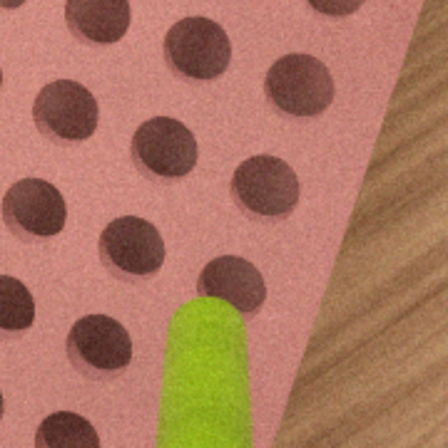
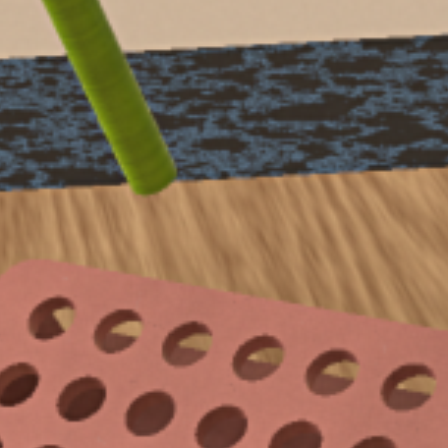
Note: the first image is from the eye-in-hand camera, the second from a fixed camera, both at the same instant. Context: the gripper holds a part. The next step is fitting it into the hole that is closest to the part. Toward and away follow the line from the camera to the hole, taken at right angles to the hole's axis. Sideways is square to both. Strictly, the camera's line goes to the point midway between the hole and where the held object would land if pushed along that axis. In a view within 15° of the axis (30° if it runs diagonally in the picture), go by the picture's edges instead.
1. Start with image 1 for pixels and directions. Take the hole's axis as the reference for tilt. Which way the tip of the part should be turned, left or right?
It should be turned to the right.

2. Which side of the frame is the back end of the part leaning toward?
Right

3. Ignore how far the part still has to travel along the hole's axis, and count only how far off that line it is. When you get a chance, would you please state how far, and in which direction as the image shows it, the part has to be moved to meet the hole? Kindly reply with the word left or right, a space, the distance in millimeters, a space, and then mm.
left 1.4 mm

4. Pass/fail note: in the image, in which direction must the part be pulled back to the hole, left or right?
Left

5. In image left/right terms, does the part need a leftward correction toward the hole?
Yes

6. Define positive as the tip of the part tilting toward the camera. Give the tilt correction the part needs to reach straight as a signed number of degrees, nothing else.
4.9

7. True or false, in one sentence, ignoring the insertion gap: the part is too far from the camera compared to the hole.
False, it is not too far from the camera.

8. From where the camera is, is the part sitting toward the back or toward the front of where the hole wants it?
front

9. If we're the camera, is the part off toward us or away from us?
toward us
